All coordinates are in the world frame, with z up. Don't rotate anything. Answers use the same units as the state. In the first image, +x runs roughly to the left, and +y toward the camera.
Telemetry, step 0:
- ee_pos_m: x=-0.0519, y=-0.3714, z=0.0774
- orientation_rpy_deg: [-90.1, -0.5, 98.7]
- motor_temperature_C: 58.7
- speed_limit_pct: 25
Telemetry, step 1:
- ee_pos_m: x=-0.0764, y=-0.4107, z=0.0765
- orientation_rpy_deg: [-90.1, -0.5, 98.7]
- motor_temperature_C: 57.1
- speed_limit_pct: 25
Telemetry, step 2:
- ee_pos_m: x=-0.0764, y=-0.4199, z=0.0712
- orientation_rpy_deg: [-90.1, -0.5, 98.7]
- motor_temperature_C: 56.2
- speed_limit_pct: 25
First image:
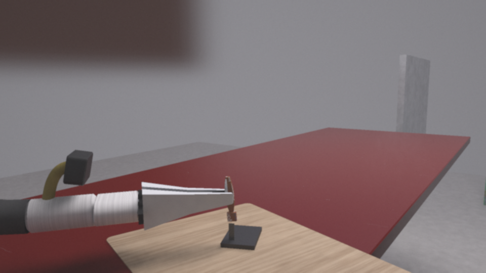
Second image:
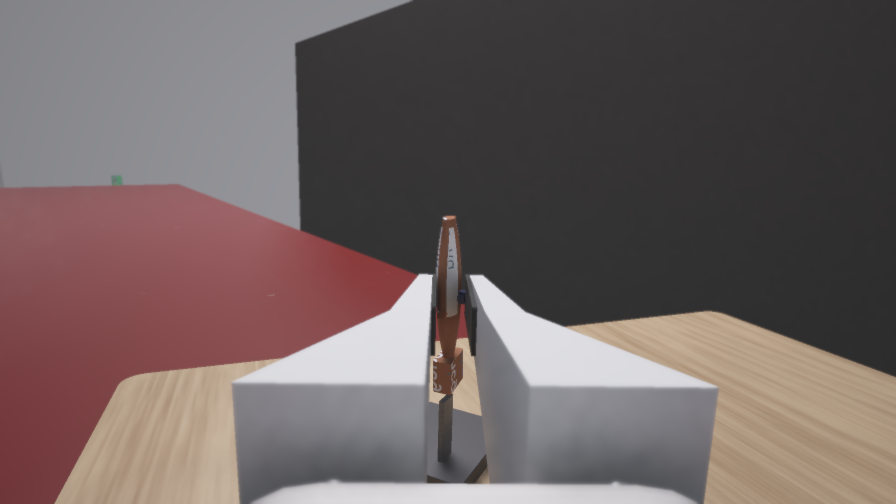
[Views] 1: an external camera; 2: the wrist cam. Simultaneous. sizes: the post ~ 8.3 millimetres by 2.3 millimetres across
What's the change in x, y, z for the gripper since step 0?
x=-0.0245, y=-0.0485, z=-0.0062

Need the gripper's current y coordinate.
-0.4199 m
